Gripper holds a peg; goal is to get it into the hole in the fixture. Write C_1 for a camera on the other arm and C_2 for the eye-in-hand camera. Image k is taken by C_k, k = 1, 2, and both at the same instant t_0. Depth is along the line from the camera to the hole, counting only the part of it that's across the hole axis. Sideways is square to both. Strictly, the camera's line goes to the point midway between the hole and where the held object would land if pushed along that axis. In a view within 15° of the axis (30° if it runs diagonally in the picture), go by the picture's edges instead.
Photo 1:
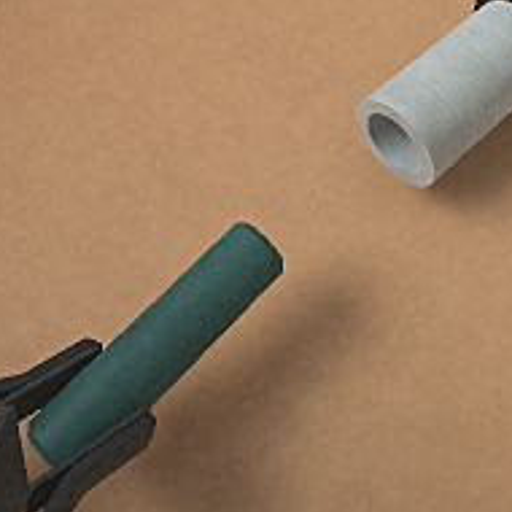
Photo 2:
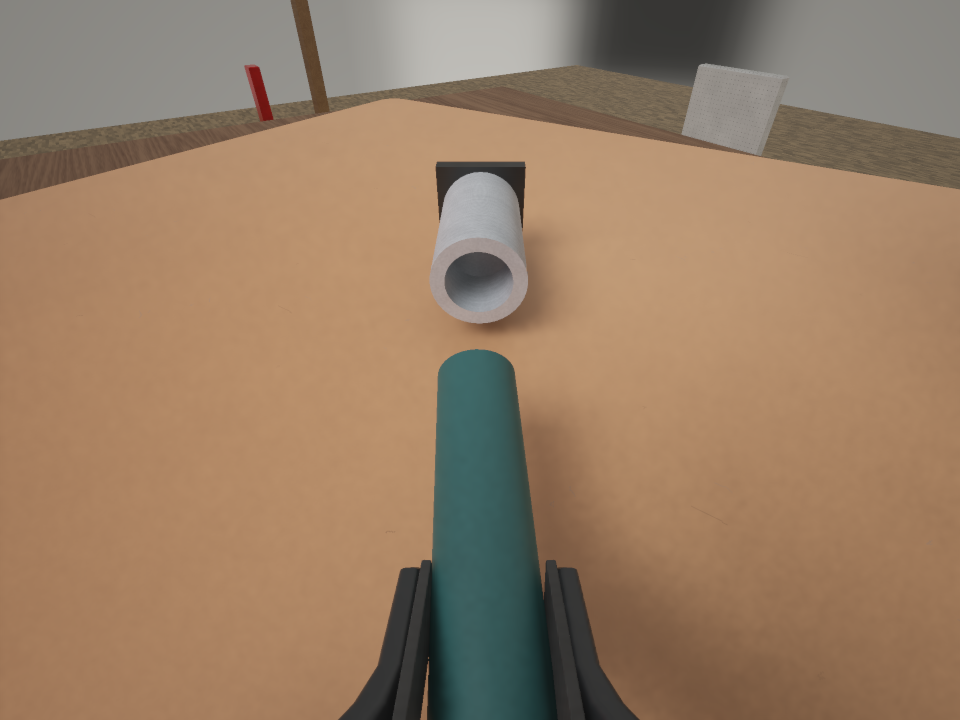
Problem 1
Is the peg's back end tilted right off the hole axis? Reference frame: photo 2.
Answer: Yes

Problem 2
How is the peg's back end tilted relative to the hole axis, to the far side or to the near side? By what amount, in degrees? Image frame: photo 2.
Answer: 5 deg to the far side

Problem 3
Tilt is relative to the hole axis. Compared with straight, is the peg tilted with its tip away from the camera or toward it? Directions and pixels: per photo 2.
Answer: It's tilted with its tip toward the camera.

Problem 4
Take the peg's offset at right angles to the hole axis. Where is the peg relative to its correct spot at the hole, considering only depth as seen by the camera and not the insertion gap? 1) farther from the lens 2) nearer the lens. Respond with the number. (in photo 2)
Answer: 2

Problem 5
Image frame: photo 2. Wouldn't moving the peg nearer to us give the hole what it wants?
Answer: No

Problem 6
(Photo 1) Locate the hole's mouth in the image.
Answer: [394, 144]

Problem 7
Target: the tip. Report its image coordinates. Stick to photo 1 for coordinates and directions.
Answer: [264, 242]

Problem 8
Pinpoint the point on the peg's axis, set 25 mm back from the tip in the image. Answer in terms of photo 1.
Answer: [194, 312]

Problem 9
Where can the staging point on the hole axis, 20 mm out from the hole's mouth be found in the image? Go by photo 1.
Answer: [347, 183]

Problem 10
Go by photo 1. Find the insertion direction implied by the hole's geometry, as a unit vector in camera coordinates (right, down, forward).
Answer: [0.71, -0.55, 0.44]

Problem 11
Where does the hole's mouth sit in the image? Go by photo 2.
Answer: [478, 283]

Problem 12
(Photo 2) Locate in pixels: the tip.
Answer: [476, 371]

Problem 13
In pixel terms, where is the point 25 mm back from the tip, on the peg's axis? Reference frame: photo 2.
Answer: [480, 461]

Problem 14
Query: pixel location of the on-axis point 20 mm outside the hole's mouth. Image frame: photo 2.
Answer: [477, 318]

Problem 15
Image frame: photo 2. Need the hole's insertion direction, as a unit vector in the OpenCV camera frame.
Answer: [0.00, -0.65, 0.76]

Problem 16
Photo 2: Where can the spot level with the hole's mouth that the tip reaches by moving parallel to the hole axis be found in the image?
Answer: [479, 264]

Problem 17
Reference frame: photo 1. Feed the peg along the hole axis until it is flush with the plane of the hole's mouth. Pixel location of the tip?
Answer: [396, 132]

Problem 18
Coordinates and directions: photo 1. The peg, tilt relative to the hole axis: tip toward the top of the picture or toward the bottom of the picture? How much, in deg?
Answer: 5 deg up

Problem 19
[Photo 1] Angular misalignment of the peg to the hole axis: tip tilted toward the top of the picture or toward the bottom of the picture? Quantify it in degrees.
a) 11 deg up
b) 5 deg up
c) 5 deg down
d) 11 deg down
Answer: b
